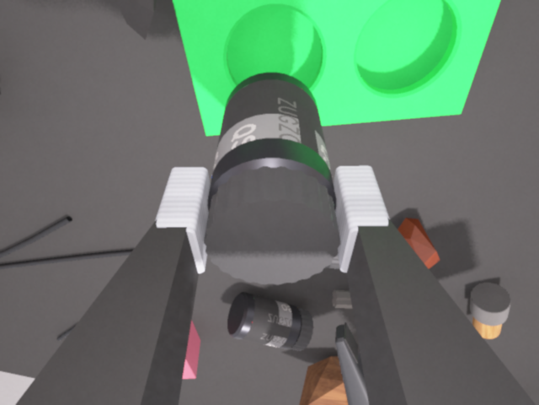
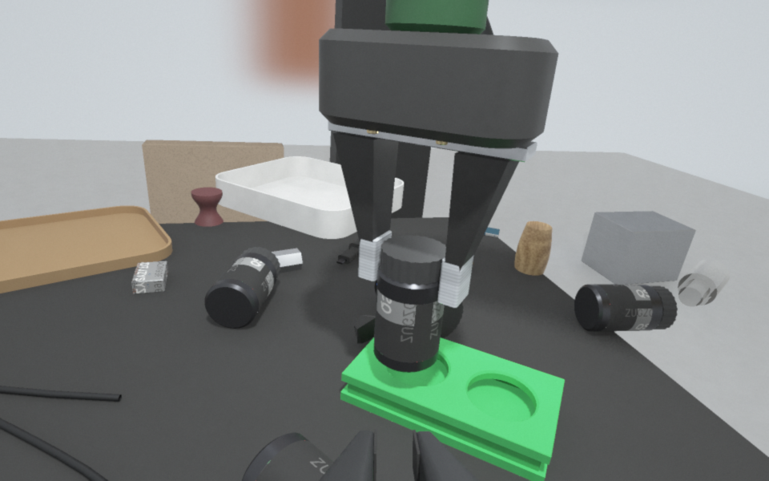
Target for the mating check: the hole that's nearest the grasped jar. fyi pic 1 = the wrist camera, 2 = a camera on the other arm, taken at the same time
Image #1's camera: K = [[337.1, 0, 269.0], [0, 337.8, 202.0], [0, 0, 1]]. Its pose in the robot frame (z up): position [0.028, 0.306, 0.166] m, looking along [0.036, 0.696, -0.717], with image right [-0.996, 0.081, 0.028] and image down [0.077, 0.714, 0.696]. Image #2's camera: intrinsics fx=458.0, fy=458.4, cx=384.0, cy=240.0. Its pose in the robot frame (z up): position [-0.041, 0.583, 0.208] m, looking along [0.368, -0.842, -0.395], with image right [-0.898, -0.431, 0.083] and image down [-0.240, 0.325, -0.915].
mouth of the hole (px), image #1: (274, 61)
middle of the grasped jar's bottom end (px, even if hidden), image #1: (271, 115)
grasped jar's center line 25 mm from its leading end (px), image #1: (271, 152)
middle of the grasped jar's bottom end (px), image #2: (405, 353)
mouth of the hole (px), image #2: (417, 363)
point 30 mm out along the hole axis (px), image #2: (422, 322)
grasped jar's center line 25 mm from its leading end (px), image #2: (408, 316)
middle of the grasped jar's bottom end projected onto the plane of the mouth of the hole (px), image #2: (402, 375)
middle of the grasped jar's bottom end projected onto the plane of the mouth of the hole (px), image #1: (270, 97)

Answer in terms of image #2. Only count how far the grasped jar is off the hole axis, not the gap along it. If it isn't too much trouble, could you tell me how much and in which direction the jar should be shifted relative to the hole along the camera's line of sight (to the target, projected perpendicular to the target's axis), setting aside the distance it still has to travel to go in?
13.4 mm away from the camera

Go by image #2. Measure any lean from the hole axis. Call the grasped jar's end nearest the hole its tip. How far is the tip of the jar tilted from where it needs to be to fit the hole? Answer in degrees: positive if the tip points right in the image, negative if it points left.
+1.7°

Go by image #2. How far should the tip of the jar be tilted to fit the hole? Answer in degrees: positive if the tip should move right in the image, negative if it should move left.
-1.7°
